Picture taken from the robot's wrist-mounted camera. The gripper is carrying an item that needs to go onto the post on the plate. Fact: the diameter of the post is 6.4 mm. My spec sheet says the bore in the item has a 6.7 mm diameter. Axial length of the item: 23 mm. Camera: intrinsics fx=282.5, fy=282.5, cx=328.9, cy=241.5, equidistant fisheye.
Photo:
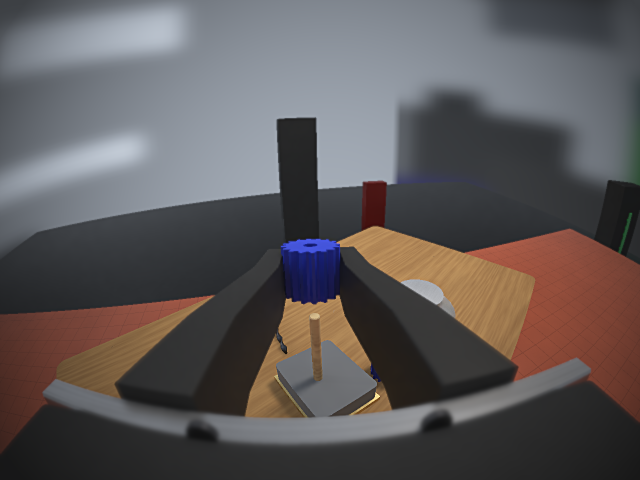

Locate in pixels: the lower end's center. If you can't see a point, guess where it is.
[312, 292]

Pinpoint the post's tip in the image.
[314, 315]

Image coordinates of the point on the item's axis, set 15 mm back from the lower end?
[311, 262]

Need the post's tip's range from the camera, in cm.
16.6 cm

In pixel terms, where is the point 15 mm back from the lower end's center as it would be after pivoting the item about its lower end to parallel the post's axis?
[310, 264]

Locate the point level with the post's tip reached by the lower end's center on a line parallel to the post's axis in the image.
[314, 335]

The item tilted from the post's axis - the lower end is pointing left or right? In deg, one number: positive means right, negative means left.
-1

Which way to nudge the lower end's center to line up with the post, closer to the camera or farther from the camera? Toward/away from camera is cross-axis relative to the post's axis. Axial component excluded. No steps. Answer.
Farther

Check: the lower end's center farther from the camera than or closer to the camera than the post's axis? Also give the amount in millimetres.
17.2 mm closer

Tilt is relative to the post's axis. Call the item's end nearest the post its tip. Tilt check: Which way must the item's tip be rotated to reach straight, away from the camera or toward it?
The tip must be rotated 11° away from the camera.

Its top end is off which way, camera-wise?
Away from the camera.

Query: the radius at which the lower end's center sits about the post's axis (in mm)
17.2
